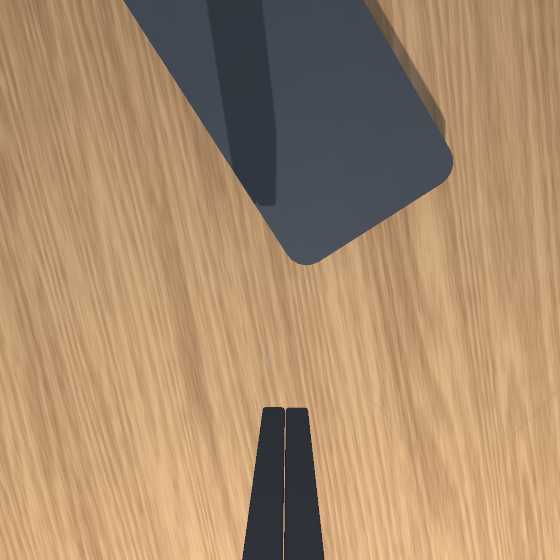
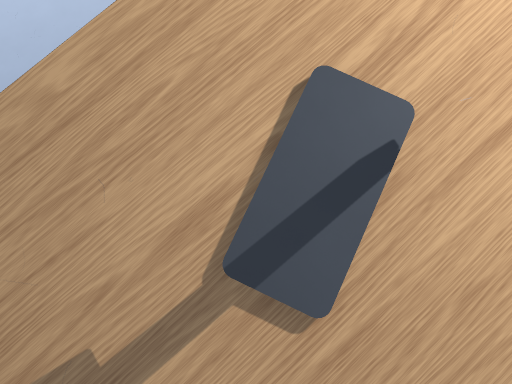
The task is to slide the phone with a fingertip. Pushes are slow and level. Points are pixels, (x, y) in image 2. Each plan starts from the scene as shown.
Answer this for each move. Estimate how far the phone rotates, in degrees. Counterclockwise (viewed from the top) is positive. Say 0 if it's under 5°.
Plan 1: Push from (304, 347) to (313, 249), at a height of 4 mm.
0
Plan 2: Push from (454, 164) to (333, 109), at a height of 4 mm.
34
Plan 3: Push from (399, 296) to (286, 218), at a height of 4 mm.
-33
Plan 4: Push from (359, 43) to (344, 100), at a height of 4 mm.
0
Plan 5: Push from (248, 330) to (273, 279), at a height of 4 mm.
0
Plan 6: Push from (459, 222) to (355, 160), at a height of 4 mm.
19
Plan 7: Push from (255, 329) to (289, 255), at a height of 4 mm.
0
